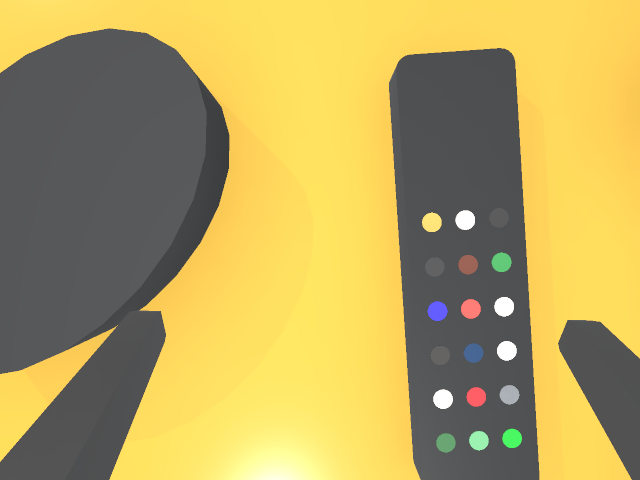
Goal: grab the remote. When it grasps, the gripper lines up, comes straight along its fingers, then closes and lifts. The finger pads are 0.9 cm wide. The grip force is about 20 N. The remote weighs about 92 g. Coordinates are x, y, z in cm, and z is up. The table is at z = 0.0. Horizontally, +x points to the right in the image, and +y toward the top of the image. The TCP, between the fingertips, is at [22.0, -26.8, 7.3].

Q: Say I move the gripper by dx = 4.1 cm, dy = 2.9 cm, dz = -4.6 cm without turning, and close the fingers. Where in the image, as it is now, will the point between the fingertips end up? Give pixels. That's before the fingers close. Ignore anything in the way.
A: [471, 211]

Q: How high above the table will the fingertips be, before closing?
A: 2.7 cm

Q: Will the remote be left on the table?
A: Yes

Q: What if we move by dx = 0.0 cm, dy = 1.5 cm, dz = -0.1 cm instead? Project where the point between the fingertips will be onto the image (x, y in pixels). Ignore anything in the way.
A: [362, 263]

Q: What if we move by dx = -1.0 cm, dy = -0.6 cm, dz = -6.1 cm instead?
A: [319, 306]
